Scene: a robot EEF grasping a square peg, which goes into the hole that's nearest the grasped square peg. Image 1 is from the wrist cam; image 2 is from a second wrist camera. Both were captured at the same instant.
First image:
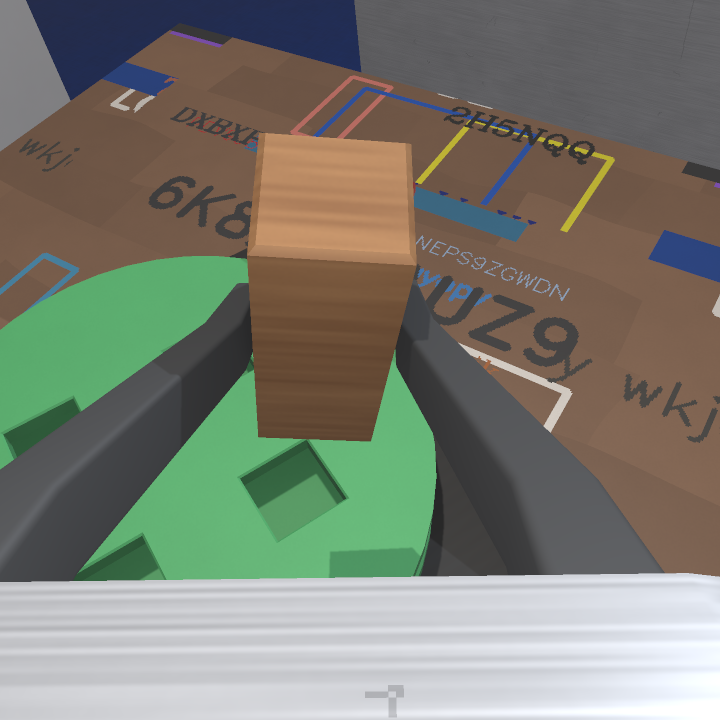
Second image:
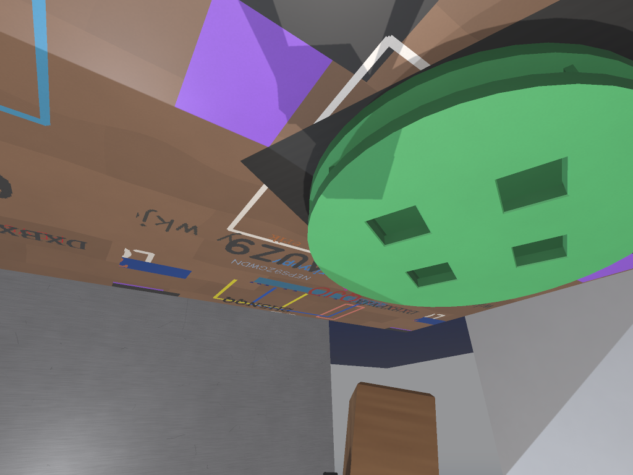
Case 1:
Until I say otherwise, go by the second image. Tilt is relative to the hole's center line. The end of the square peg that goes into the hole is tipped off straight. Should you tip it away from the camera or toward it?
toward

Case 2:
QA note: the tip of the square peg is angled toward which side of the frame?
Right

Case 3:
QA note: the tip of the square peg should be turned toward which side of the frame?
Left

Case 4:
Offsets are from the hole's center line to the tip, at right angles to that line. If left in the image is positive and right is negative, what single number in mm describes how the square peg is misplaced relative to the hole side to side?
+12 mm

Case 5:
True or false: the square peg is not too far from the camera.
True

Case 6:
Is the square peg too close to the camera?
Yes.
